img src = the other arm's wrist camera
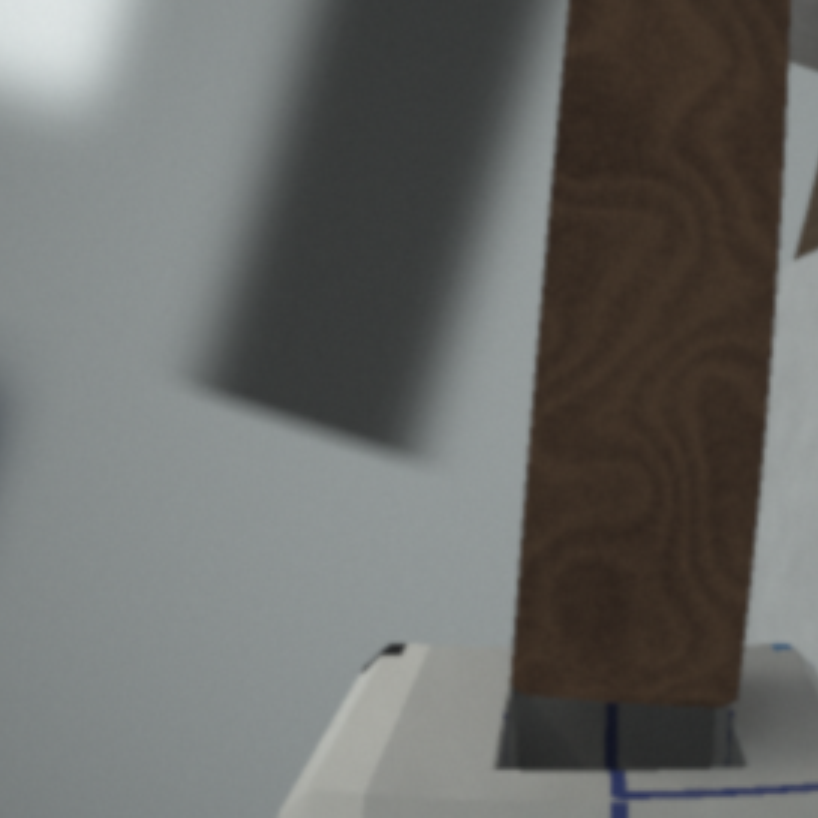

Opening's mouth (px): [619, 716]
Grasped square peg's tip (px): [619, 673]
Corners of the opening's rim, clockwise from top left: [514, 673], [717, 672], [748, 765], [496, 768]
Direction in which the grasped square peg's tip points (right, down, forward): [-0.08, 0.99, -0.06]
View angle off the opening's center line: 64°
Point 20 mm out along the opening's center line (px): [620, 466]
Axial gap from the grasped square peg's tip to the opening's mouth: 3.5 mm
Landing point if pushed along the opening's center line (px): [618, 713]
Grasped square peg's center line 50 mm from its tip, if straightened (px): [620, 9]
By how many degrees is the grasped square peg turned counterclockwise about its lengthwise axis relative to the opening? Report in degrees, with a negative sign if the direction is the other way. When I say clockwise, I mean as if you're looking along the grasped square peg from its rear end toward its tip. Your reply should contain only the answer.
0
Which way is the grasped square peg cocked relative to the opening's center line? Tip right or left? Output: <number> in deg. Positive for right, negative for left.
-5
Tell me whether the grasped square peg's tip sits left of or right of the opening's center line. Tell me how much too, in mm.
0.0 mm
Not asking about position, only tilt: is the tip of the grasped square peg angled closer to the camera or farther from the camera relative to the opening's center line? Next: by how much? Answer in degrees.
Closer, 5°
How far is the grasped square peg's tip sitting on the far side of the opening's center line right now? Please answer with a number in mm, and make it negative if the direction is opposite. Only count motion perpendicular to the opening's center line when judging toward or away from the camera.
+0.6
